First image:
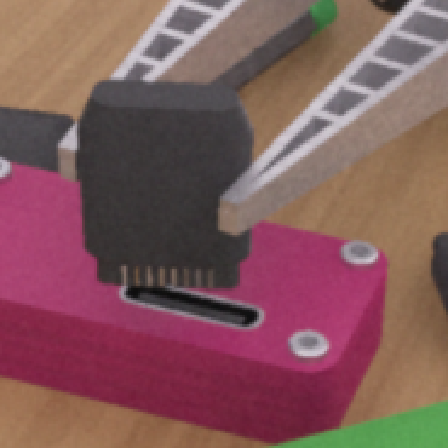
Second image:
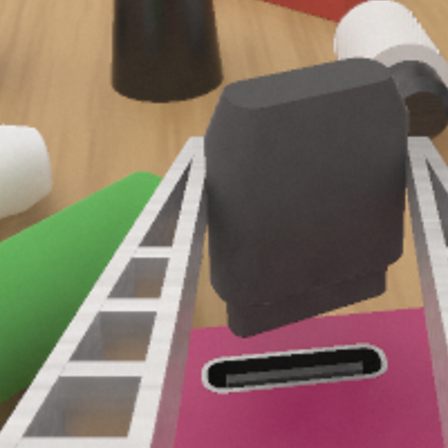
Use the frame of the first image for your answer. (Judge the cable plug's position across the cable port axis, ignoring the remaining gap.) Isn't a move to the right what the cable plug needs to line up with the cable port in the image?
Yes
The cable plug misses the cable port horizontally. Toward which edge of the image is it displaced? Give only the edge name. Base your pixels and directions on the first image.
left
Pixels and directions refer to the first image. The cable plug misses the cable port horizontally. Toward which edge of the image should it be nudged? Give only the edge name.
right
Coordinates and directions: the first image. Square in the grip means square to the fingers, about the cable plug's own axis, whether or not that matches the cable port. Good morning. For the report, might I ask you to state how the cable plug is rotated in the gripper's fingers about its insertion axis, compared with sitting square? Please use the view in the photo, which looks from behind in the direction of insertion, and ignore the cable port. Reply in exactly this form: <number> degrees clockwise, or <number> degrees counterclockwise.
27 degrees counterclockwise
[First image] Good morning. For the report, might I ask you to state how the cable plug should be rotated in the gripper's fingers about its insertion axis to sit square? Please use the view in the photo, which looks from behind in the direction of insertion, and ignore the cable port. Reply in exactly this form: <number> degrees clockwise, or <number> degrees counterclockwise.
27 degrees clockwise
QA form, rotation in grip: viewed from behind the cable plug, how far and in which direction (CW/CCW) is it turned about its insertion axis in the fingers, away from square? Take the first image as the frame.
27° CCW
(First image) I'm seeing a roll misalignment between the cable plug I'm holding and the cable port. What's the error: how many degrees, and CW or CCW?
18° CCW
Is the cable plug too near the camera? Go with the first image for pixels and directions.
Yes
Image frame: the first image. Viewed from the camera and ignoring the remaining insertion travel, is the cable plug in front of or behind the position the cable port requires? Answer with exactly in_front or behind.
in_front
